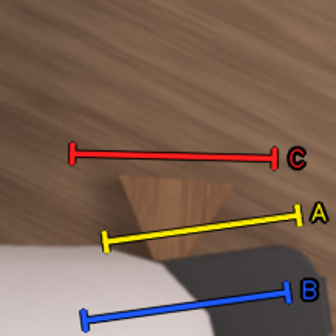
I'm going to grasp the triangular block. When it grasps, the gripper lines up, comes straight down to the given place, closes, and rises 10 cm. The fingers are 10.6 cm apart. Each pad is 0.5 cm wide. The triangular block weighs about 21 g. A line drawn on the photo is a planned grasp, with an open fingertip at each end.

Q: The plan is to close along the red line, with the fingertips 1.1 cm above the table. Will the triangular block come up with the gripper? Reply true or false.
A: false
